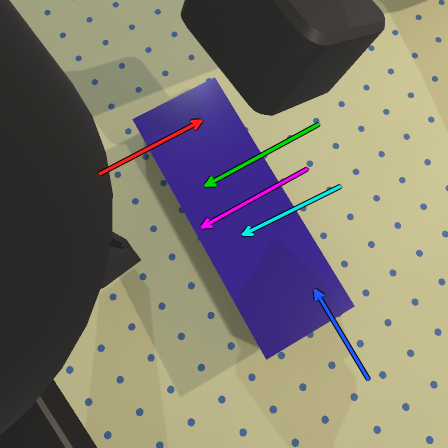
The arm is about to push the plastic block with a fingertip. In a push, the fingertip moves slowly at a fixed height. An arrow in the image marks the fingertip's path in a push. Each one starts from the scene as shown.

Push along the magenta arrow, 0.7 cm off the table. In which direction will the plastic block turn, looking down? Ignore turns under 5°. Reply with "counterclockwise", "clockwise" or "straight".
counterclockwise

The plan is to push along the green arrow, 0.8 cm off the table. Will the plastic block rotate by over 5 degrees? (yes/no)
yes
